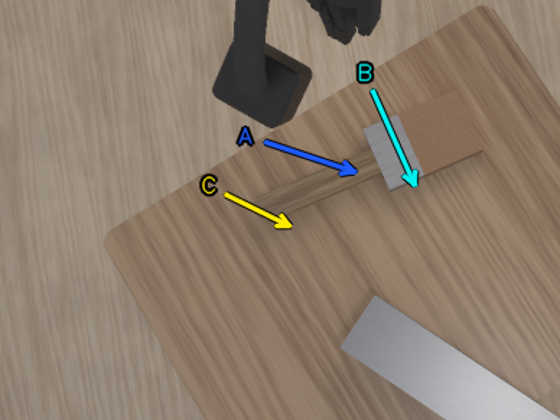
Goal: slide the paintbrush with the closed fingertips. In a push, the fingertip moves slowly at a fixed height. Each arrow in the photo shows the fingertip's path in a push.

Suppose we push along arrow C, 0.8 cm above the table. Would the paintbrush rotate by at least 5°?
Yes
